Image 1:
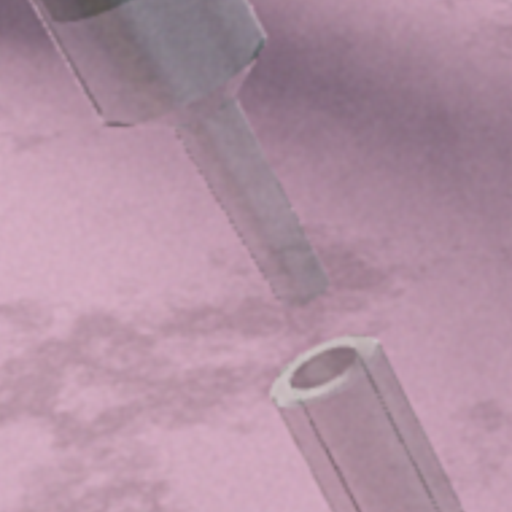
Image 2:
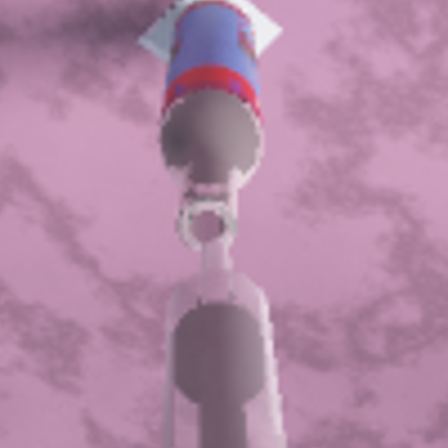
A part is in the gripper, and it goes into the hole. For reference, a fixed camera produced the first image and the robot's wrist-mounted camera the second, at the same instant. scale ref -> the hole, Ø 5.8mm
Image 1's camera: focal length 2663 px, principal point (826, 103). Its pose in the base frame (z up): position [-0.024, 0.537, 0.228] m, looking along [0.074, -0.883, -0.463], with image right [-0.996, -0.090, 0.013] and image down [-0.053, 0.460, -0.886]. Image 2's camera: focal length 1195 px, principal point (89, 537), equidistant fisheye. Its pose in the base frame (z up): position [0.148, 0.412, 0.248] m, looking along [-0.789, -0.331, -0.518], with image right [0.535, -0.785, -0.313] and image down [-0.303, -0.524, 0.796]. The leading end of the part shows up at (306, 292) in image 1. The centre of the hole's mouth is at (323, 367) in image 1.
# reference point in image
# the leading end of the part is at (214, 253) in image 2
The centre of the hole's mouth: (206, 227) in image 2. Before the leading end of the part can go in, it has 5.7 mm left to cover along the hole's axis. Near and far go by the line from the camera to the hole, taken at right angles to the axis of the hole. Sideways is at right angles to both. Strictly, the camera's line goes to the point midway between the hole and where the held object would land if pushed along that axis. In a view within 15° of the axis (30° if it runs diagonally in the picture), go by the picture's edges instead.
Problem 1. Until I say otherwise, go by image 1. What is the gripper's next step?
Shift the part 1.4 mm left and 1.7 mm toward the camera. Then push it straight in.
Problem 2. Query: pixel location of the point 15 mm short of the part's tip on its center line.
(216, 134)
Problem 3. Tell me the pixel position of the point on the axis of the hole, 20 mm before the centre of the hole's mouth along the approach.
(213, 155)
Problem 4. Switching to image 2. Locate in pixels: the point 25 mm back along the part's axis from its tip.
(218, 329)
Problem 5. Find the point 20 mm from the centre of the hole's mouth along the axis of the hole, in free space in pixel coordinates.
(204, 285)
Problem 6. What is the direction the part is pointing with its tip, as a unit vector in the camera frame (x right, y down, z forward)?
[0.07, -0.61, 0.79]
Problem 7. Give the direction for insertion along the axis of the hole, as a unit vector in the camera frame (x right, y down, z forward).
[0.10, -0.64, 0.77]
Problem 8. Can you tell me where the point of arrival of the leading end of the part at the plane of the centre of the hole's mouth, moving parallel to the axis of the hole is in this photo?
(215, 237)
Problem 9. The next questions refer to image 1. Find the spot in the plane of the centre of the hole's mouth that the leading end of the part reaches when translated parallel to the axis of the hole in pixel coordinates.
(336, 351)
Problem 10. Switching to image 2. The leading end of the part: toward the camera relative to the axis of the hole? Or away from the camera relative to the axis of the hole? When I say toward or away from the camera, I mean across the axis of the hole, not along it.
away
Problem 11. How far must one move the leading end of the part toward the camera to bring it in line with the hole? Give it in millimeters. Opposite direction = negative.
+1.7
